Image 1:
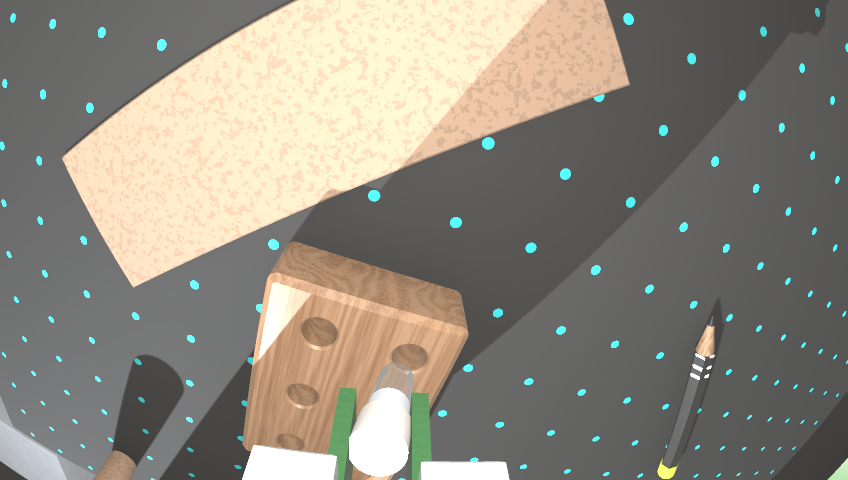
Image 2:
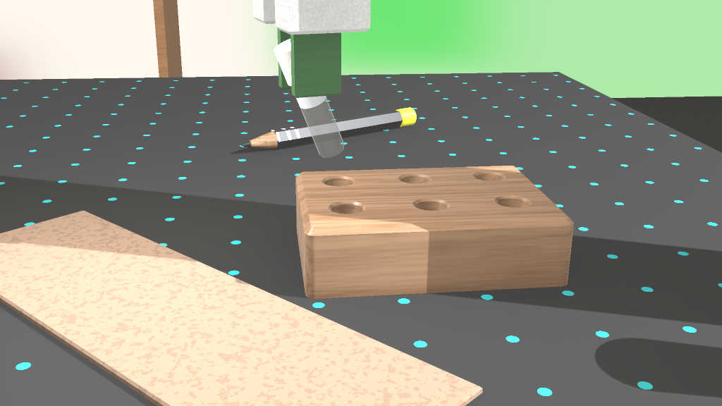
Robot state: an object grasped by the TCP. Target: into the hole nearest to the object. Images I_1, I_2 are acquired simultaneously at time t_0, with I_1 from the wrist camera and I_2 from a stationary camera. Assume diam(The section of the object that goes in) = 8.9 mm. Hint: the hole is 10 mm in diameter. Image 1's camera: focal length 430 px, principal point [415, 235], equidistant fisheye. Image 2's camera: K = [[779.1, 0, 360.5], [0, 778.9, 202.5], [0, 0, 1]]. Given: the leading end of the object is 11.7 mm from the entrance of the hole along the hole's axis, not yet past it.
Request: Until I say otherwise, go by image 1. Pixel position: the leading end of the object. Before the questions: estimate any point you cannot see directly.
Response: [396, 377]

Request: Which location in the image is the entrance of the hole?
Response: [409, 359]

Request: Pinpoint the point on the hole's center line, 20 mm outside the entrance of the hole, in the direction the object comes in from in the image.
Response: [409, 410]

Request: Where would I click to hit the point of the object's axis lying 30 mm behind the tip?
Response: [383, 429]

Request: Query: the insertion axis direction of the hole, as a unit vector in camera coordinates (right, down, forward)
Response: [-0.01, -0.40, 0.92]

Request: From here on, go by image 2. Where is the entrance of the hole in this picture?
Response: [338, 180]

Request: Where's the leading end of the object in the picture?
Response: [332, 151]

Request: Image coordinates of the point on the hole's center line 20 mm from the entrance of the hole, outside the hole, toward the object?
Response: [338, 123]

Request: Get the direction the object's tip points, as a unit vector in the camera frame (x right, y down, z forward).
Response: [0.31, 0.80, 0.52]

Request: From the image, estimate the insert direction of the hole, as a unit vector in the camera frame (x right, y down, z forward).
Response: [-0.01, 0.94, 0.34]

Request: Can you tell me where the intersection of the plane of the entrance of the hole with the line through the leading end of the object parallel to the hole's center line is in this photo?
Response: [332, 185]

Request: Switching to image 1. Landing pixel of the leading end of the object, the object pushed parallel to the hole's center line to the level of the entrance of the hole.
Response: [397, 349]

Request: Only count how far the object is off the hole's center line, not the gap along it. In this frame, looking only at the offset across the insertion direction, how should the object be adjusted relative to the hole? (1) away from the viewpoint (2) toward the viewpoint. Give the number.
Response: 1

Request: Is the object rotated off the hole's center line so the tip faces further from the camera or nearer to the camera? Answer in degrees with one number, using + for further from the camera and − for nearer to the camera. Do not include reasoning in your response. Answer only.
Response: 22

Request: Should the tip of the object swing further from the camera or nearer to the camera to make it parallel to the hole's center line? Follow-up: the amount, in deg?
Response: nearer, 22°

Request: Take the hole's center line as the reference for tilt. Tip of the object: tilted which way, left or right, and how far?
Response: 4° to the right

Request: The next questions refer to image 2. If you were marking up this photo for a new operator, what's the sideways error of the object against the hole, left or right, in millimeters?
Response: Left, 2.0 mm

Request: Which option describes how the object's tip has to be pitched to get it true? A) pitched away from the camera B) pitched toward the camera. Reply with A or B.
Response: B
